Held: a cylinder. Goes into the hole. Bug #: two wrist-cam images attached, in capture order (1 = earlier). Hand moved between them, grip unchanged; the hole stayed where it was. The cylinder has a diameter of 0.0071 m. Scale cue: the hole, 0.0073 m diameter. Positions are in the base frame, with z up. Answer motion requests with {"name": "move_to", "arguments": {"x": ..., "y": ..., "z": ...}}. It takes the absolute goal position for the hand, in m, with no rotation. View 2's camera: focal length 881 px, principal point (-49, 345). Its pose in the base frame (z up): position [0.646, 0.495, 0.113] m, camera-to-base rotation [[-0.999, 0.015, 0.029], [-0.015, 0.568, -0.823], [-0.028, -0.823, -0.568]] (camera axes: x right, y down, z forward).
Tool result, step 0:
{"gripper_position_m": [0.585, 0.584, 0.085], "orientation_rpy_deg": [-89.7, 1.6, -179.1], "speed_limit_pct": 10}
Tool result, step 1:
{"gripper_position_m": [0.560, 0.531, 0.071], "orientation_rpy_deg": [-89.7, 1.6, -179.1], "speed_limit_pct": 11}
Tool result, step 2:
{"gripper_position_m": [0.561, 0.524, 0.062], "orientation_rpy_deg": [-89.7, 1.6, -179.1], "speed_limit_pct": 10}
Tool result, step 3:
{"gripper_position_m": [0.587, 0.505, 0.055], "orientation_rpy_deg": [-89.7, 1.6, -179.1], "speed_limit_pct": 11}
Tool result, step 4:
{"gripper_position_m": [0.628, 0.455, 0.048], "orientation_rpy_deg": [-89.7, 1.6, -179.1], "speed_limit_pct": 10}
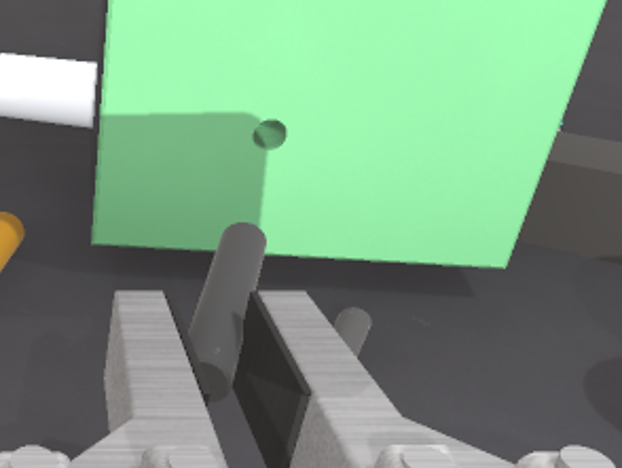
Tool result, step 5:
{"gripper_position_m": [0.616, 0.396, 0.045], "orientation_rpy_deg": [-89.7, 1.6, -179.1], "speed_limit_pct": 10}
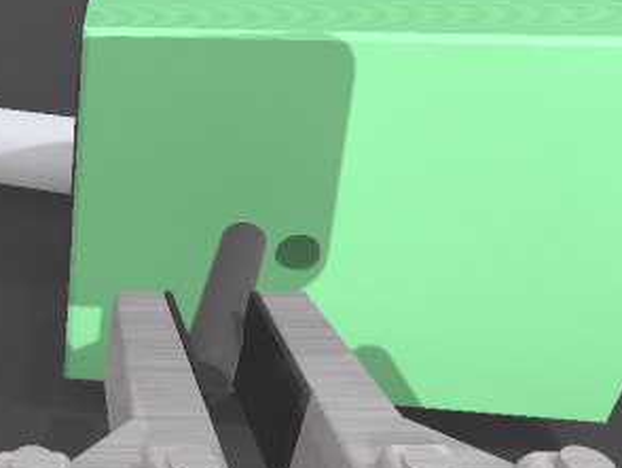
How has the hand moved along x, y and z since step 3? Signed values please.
[0.029, -0.109, -0.010]
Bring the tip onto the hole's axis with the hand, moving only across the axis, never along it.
{"name": "move_to", "arguments": {"x": 0.606, "y": 0.398, "z": 0.039}}
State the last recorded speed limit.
10%
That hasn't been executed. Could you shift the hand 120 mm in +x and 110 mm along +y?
{"name": "move_to", "arguments": {"x": 0.736, "y": 0.506, "z": 0.045}}
